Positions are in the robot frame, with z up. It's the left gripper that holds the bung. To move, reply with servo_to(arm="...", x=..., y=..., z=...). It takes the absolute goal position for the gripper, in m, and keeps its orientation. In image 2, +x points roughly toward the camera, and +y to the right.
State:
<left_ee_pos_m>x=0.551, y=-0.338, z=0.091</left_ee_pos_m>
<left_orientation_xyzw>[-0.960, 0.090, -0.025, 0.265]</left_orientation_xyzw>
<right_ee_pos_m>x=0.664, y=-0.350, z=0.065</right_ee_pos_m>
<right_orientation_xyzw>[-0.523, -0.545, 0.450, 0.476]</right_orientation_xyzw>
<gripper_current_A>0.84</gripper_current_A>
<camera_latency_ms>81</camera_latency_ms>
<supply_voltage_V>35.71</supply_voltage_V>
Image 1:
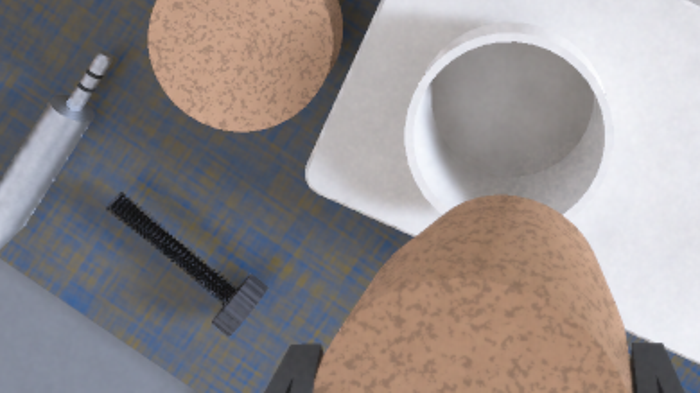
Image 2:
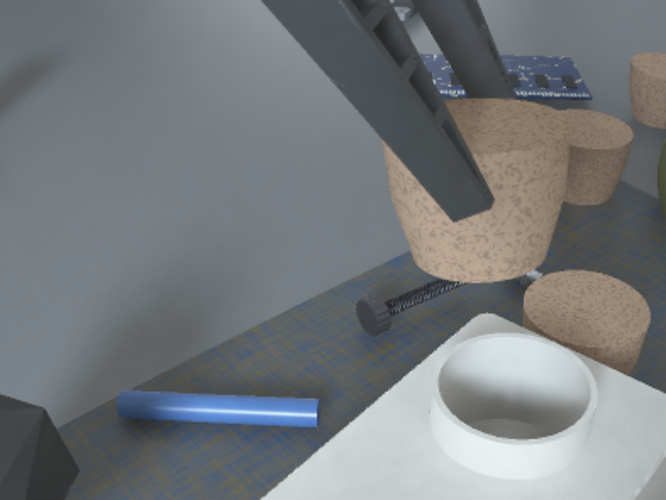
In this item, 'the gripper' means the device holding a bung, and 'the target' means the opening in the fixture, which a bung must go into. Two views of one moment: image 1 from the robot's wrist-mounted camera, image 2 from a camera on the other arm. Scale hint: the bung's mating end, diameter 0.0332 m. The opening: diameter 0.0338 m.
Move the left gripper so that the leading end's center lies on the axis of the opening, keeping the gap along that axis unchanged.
servo_to(arm="left", x=0.552, y=-0.328, z=0.091)

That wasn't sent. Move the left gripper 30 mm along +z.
servo_to(arm="left", x=0.551, y=-0.338, z=0.121)
